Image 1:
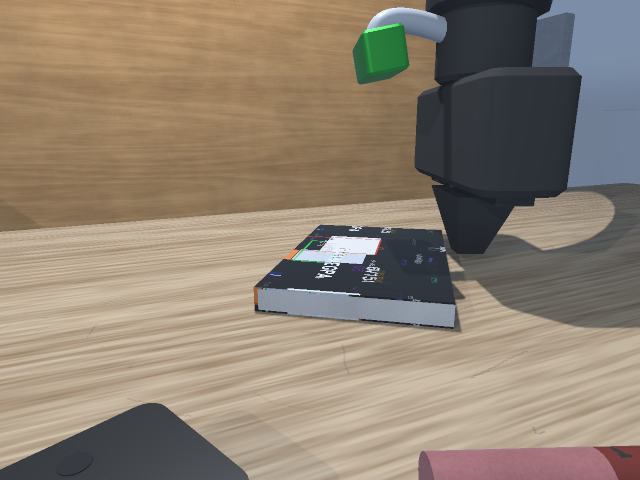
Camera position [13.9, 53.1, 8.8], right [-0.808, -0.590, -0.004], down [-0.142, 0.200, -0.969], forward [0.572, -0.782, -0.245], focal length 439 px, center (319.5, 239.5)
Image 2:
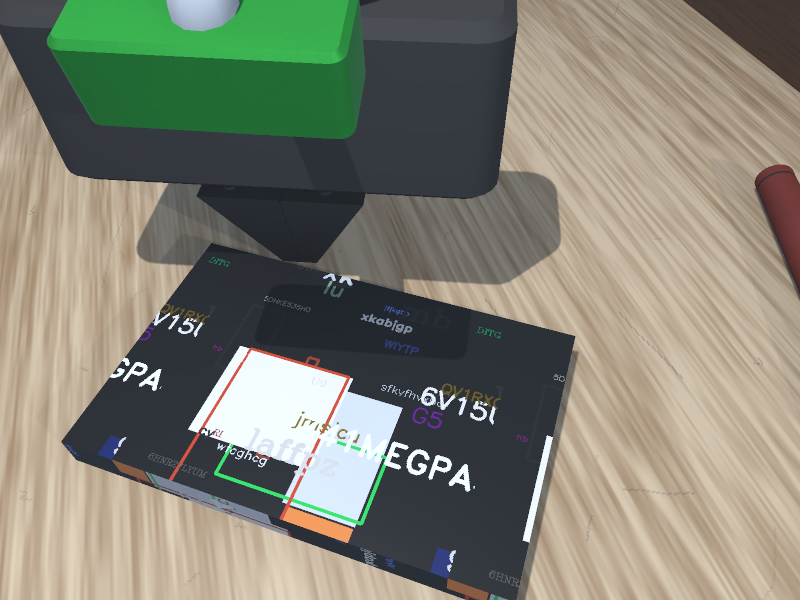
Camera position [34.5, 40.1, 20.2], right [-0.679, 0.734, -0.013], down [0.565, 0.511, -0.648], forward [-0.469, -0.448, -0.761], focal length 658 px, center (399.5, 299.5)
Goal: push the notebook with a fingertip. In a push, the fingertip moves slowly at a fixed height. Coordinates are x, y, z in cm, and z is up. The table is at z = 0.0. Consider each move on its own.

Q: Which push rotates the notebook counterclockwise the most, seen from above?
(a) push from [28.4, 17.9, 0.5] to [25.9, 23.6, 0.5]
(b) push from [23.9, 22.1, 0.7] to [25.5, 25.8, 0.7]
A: (b)

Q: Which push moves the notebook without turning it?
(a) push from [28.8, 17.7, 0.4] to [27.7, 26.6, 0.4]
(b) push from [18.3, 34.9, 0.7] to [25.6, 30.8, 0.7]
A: (a)

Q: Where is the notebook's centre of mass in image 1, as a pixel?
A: [367, 261]
